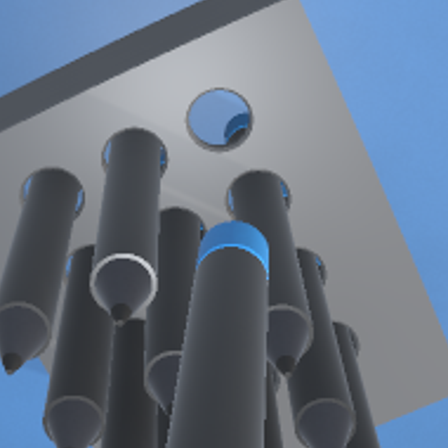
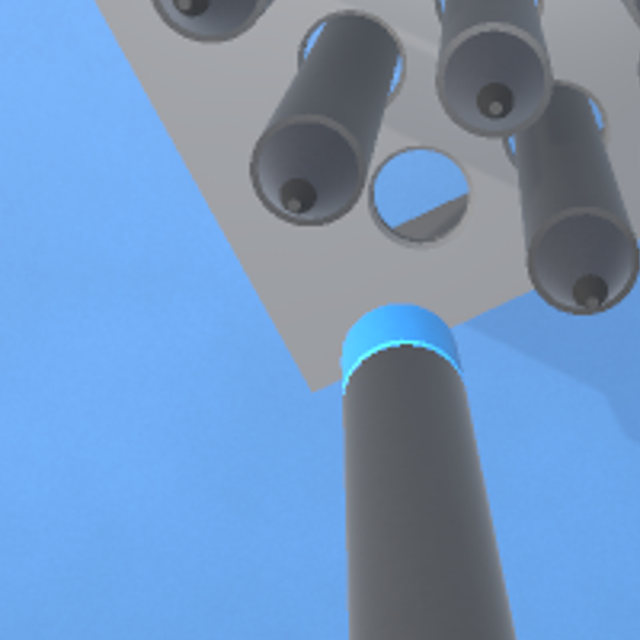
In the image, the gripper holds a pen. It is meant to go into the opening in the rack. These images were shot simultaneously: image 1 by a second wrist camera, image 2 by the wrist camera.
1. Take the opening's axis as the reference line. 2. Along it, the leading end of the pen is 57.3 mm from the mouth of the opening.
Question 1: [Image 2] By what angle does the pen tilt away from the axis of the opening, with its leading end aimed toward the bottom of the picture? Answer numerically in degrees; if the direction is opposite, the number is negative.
-2
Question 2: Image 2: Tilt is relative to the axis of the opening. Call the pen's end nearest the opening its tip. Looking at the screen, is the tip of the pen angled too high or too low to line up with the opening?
Too high
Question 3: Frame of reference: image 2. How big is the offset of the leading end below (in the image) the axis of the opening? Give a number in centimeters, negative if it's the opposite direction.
-0.06
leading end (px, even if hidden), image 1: (234, 251)
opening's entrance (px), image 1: (219, 120)
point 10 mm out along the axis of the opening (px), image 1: (221, 137)
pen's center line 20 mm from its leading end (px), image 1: (228, 311)
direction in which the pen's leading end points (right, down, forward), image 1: [0.05, -0.48, 0.88]
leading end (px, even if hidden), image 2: (399, 353)
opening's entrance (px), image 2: (421, 198)
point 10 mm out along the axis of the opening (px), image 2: (418, 219)
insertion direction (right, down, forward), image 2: [-0.04, -0.28, 0.96]
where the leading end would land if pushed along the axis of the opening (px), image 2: (420, 192)
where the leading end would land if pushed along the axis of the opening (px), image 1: (219, 123)
